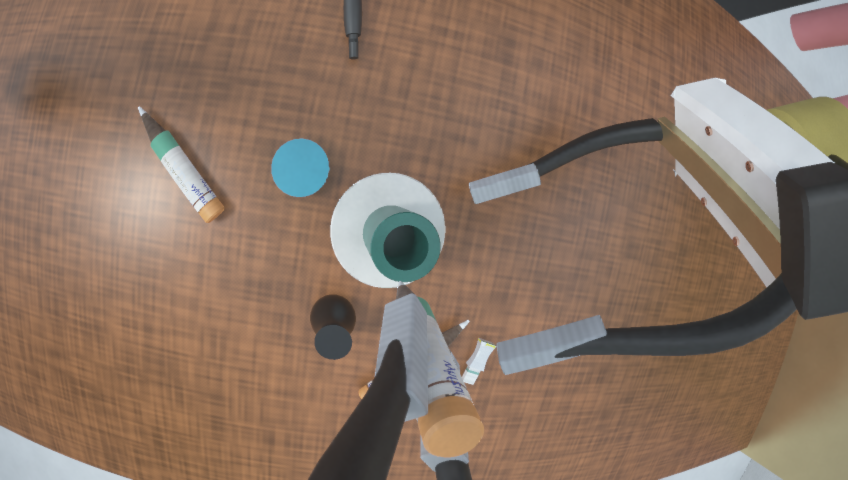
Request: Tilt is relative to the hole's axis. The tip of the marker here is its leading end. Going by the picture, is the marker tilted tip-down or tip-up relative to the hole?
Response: tip-up

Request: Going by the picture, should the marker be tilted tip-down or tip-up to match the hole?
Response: tip-down

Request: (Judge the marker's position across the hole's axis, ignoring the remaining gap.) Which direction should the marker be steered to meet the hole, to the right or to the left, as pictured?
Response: It should be steered to the right.

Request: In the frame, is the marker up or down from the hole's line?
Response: It's down from the line in the frame.

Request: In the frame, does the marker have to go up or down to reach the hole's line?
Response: It has to go up in the frame.

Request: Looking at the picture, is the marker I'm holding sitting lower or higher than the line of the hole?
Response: lower
